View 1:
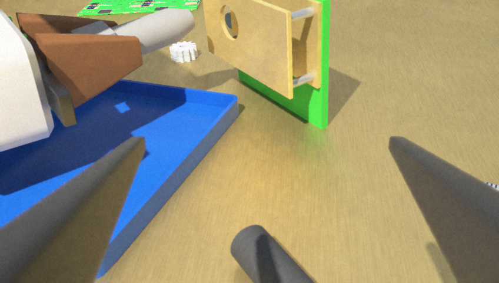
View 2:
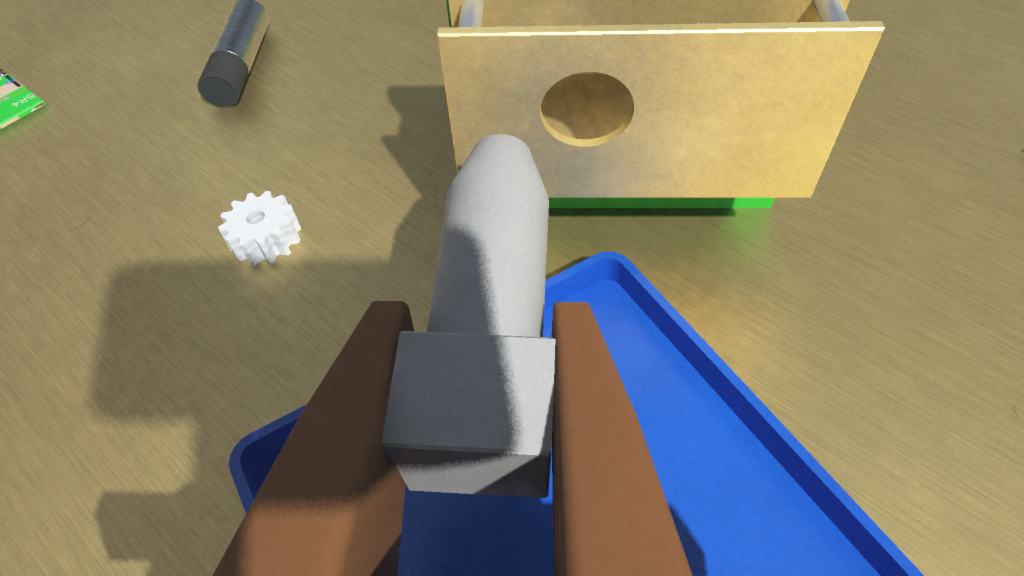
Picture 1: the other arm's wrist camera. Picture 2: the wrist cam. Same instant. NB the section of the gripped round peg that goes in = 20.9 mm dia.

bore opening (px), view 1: (229, 22)
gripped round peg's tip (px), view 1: (190, 18)
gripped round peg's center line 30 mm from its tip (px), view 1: (145, 34)
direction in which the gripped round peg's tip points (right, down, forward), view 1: [0.84, -0.41, 0.36]
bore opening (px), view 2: (587, 111)
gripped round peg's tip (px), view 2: (502, 154)
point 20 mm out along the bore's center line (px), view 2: (589, 172)
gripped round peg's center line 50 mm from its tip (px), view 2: (482, 368)
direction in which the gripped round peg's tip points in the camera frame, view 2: [0.06, -0.85, 0.52]
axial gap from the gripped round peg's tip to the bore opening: 0.0167 m
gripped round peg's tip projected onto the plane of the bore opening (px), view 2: (505, 104)
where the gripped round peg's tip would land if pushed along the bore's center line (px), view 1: (213, 12)
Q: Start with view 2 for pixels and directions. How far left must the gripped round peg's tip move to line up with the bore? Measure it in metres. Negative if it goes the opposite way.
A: -0.0187
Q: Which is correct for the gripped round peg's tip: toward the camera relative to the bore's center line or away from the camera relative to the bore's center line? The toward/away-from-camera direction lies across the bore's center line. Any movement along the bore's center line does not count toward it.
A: toward
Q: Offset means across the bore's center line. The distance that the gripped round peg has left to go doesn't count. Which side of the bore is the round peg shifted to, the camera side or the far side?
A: The camera side, 1.9 mm.
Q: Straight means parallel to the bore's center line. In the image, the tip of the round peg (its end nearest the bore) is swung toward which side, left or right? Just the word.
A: right
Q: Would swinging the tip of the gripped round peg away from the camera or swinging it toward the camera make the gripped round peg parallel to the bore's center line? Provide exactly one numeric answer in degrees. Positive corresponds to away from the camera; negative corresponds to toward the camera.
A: 5
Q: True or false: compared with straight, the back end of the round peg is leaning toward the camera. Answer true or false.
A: false
